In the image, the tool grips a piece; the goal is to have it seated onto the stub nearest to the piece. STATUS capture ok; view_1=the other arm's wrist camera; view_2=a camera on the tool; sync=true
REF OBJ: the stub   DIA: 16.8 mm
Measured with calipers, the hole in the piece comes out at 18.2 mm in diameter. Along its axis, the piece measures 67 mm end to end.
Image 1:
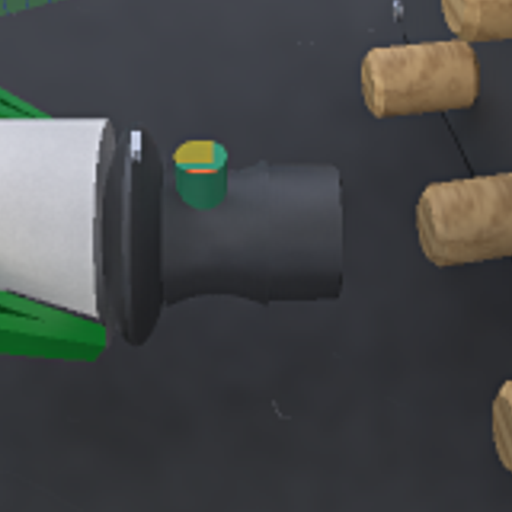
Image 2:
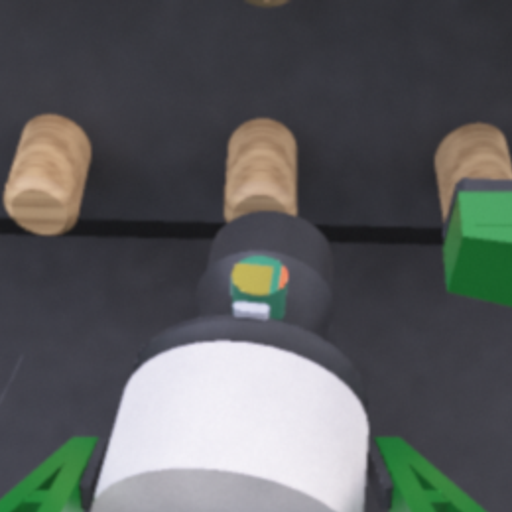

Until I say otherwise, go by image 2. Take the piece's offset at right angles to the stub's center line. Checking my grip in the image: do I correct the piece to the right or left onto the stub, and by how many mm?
Left, 2.9 mm
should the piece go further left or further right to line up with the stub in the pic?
further left
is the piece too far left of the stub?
no
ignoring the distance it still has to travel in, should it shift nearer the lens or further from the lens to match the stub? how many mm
further from the lens, 4.8 mm
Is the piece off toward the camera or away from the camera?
toward the camera
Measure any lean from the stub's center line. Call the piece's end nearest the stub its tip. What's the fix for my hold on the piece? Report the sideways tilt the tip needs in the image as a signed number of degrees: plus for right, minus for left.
-6°
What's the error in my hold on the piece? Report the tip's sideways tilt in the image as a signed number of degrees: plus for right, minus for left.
6°
